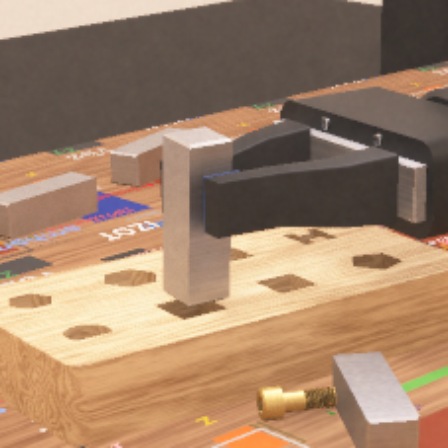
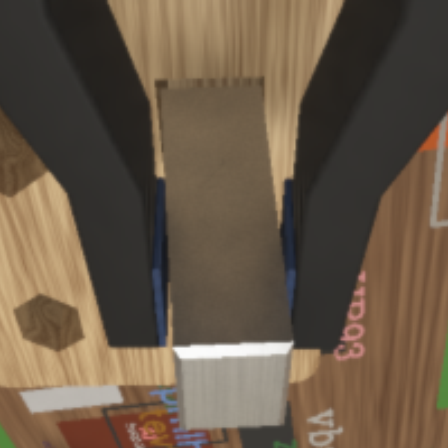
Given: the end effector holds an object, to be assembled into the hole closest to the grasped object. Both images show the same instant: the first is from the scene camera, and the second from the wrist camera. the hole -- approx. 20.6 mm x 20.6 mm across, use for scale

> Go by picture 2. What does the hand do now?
Tilt the object's rear end 3.8° to the left, pivoting on its tip. Shift the object 2 mm away from the viewer. Then slide it straight in.

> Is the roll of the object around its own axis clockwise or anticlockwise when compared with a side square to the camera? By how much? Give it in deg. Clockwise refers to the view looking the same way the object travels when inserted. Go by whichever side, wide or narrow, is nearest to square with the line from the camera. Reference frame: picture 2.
4.4° clockwise

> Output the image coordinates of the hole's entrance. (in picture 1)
(191, 306)

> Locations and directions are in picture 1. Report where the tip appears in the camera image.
(196, 296)

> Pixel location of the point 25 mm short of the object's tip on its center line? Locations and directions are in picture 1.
(196, 234)

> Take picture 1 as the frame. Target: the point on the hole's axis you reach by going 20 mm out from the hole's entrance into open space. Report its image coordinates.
(189, 257)

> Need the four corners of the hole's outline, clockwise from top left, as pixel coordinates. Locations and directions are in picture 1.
(153, 305), (198, 294), (228, 308), (183, 319)

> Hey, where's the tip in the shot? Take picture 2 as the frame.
(211, 135)

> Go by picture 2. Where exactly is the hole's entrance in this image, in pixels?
(211, 135)

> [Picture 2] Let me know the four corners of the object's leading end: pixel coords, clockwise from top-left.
(166, 91), (254, 88), (250, 175), (172, 178)

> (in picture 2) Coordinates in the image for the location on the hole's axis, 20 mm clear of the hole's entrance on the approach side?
(210, 205)

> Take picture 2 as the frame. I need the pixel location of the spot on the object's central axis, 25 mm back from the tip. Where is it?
(218, 226)

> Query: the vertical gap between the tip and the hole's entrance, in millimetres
4

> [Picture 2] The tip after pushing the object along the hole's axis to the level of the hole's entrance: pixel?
(211, 122)

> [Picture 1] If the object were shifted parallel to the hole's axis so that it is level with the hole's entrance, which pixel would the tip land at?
(196, 305)

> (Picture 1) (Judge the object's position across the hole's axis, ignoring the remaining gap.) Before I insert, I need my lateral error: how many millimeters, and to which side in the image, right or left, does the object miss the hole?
2 mm, right

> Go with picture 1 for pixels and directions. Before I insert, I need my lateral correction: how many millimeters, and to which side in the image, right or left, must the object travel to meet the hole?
2 mm, left

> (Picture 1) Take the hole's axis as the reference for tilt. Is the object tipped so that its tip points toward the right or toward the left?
Its tip points toward the left.

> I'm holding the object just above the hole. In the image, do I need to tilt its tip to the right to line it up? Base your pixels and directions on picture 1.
Yes
